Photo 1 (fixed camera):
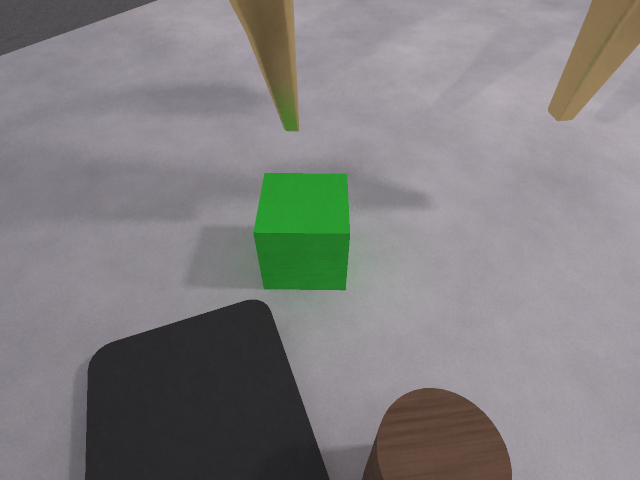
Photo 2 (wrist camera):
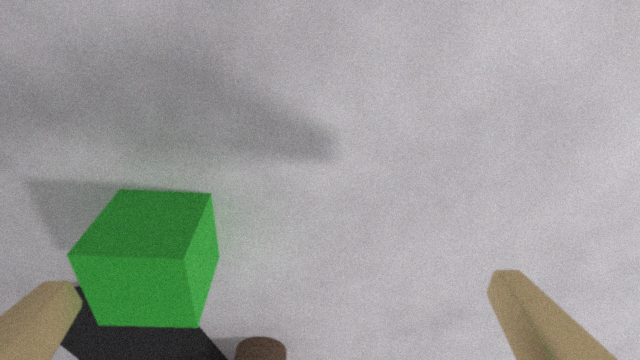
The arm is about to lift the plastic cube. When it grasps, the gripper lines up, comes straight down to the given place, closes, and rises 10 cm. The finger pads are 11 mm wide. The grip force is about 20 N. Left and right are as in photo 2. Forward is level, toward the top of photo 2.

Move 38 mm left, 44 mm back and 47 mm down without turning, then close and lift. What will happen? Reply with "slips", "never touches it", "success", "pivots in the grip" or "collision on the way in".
success

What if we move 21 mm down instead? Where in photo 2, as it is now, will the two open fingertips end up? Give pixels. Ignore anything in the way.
(115, 236) and (461, 227)

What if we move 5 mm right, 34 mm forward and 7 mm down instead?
(59, 167) and (538, 155)

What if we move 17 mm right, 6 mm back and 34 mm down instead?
(187, 224) and (493, 217)

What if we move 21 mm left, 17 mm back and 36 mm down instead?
(91, 242) and (380, 235)
